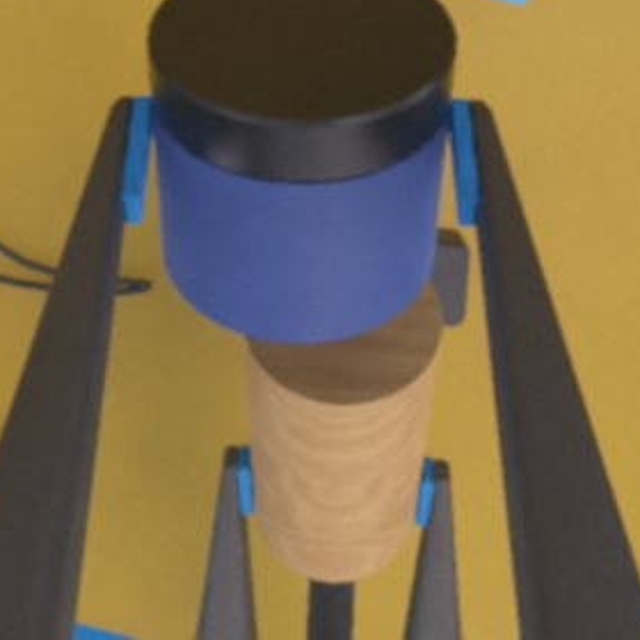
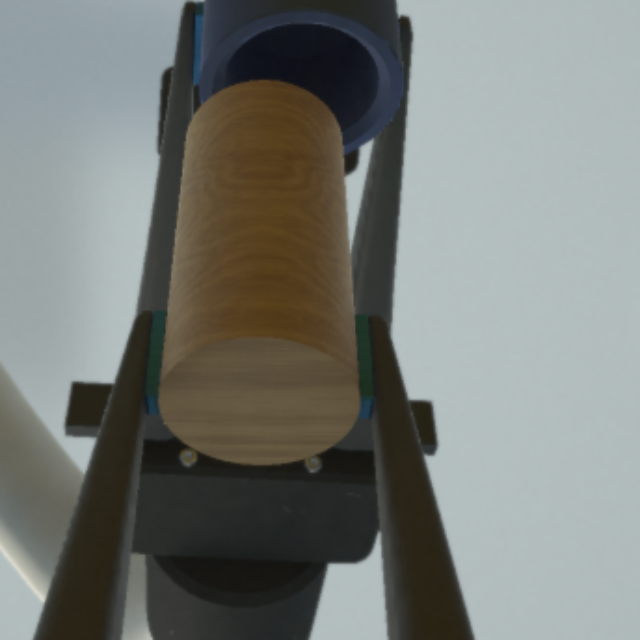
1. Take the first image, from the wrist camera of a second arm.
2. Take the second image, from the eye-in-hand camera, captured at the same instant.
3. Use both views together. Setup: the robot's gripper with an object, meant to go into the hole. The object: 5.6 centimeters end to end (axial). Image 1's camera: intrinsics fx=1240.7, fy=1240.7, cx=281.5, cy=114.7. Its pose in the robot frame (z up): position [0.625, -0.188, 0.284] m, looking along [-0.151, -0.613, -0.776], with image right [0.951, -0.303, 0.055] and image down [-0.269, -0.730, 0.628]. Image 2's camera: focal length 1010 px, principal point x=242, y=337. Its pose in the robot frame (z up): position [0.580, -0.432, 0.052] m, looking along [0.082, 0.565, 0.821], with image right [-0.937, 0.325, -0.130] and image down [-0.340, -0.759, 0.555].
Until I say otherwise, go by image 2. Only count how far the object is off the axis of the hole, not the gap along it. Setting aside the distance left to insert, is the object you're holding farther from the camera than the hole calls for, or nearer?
Farther

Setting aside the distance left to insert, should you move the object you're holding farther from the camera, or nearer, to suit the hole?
Nearer

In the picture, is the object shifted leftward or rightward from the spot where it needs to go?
It's shifted leftward.

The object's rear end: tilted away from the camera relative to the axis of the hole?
No

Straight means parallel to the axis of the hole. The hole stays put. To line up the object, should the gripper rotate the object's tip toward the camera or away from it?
Rotate the tip 10° toward the camera.
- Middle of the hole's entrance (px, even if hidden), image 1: x=298, y=242
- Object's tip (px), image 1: x=342, y=315
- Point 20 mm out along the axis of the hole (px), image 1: x=296, y=346
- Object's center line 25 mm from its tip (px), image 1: x=338, y=410
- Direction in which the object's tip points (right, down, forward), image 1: [-0.01, -0.67, -0.74]
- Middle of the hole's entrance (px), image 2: x=300, y=93
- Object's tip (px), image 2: x=263, y=148
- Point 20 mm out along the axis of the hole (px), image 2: x=302, y=180
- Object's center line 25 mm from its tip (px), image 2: x=262, y=247
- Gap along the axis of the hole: 10.1 mm
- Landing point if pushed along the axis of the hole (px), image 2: x=264, y=105
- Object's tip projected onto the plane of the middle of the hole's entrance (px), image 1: x=345, y=261
